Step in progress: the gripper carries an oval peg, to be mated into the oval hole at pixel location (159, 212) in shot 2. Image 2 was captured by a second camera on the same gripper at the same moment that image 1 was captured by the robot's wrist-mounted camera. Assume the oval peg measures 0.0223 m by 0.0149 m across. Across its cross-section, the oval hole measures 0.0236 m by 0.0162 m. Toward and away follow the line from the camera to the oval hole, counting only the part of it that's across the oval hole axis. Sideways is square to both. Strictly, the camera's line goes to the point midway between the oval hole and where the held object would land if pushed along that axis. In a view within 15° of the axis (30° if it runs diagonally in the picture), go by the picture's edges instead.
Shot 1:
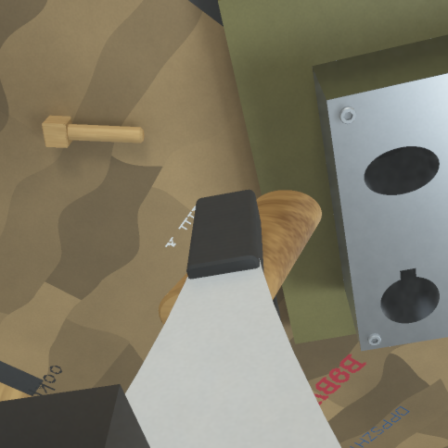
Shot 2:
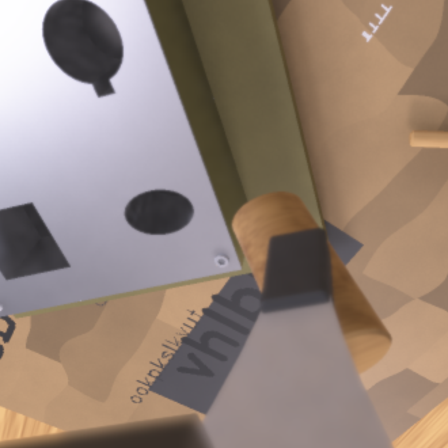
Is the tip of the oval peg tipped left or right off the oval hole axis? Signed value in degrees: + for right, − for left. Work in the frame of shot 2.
-20

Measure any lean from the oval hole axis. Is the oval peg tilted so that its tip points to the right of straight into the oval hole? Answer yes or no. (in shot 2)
no

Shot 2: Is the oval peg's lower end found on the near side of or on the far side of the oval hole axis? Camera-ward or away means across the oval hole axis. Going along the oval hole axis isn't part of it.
Near side

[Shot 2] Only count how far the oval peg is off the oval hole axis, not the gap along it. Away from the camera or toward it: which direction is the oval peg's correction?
Away from the camera.
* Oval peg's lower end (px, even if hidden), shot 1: (285, 212)
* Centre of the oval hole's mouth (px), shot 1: (401, 171)
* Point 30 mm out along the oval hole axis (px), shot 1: (427, 215)
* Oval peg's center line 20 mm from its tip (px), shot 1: (265, 239)
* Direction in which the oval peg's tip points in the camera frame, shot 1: [0.34, -0.45, 0.82]
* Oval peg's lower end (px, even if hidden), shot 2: (267, 214)
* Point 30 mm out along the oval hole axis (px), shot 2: (135, 261)
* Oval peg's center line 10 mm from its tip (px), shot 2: (277, 232)
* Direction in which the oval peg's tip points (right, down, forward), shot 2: [-0.34, -0.64, 0.69]
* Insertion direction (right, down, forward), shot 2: [0.00, -0.61, 0.79]
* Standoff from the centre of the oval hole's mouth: 14.9 mm
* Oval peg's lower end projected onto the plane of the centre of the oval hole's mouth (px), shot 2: (270, 193)
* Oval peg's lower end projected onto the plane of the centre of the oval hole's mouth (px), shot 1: (282, 191)
